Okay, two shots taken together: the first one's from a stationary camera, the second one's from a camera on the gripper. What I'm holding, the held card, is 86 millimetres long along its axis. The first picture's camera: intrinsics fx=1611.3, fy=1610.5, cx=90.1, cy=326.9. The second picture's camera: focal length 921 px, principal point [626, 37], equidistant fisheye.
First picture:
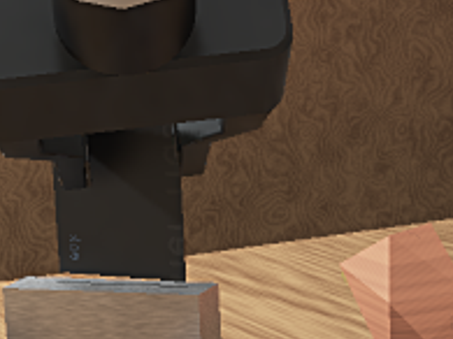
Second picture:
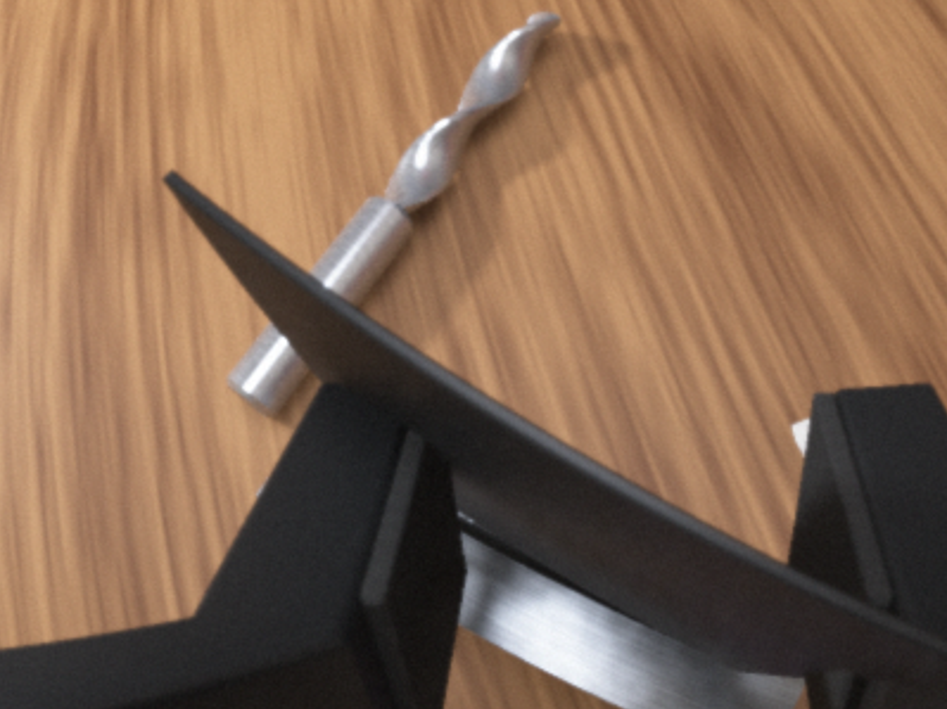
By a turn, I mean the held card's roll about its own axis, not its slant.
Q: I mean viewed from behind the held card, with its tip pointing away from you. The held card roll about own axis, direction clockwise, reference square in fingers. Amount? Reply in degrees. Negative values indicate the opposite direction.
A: 31

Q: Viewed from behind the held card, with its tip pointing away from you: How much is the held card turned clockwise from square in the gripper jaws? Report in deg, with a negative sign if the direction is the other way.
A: 31

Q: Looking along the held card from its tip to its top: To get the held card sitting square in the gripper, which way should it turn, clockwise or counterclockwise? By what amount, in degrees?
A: 31° clockwise
